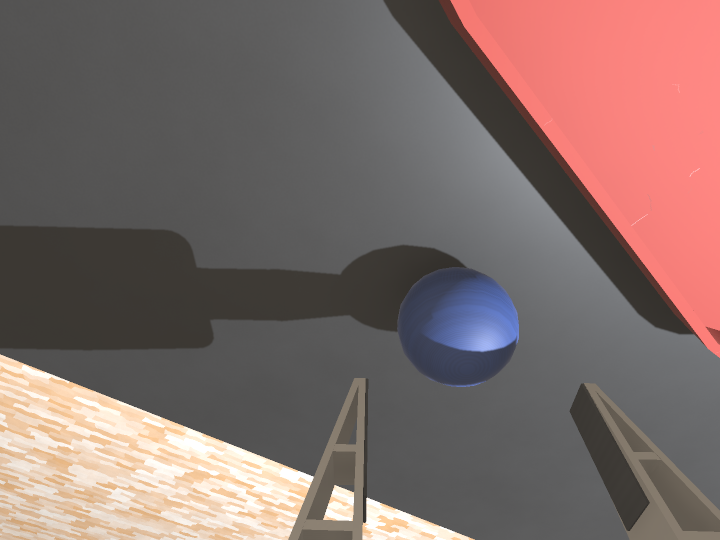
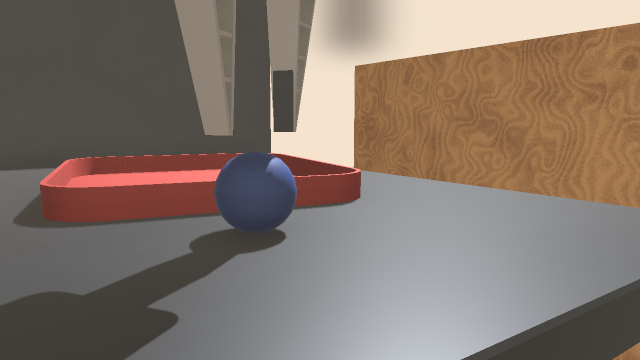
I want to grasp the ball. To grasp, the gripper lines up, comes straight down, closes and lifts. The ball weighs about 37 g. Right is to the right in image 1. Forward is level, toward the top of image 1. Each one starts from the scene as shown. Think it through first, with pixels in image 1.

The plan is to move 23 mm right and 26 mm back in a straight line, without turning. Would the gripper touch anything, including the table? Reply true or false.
Path of the gripper's tip: (470, 394) to (521, 441)
Height above the table: 60 mm to 60 mm
Nothing is in the way.
Answer: false

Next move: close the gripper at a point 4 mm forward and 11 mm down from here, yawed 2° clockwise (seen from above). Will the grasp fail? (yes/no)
Open fingertips: (368, 359) and (564, 367)
Their height above the table: 48 mm
Way in: clear.
The fingers overlap it by 1 mm from their tips.
Width at the pads: 48 mm
Once gripped, the pads press on it head-on.
Weight: about 37 g
Center of mass: (456, 325), 0 mm horizontally from the middle of where it's gripped
The pads can hold that.
Answer: no
